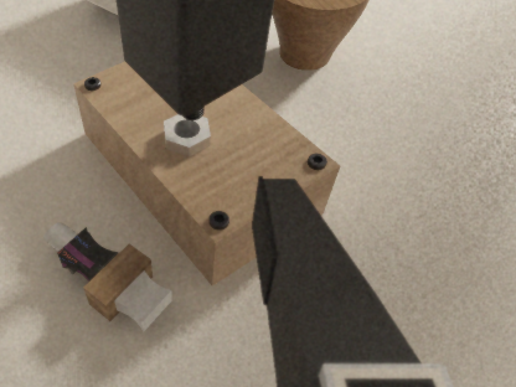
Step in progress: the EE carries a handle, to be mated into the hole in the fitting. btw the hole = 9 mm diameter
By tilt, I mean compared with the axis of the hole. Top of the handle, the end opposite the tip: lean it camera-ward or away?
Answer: Away
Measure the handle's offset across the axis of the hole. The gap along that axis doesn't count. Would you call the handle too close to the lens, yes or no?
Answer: No
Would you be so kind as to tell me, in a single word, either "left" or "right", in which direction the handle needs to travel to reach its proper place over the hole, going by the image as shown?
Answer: left
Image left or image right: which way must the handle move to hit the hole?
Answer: Image left
